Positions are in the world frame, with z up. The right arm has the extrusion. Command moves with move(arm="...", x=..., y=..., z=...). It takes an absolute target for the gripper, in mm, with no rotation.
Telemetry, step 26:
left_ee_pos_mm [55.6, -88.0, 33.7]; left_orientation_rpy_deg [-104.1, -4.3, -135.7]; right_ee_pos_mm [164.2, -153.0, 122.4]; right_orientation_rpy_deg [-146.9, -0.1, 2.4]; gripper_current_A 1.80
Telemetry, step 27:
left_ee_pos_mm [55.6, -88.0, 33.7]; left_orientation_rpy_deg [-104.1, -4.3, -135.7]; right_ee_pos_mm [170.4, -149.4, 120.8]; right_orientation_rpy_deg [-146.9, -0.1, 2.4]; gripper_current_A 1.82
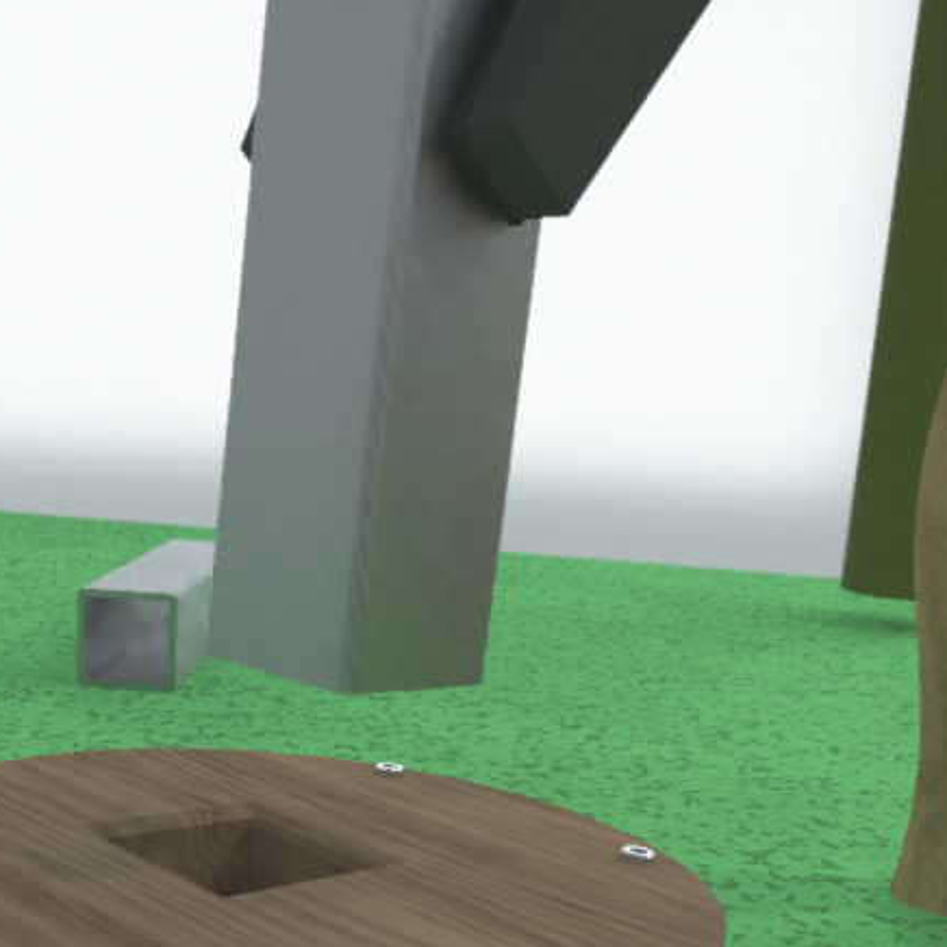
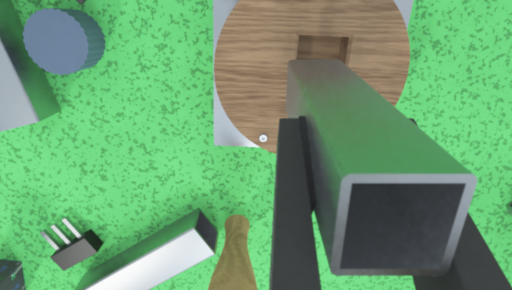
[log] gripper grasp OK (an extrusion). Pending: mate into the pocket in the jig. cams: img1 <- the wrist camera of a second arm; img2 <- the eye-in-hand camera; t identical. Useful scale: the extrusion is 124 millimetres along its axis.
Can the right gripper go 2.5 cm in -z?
move(arm="right", x=170.4, y=-149.4, z=95.8)

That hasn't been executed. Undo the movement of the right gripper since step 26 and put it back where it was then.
move(arm="right", x=164.2, y=-153.0, z=122.4)
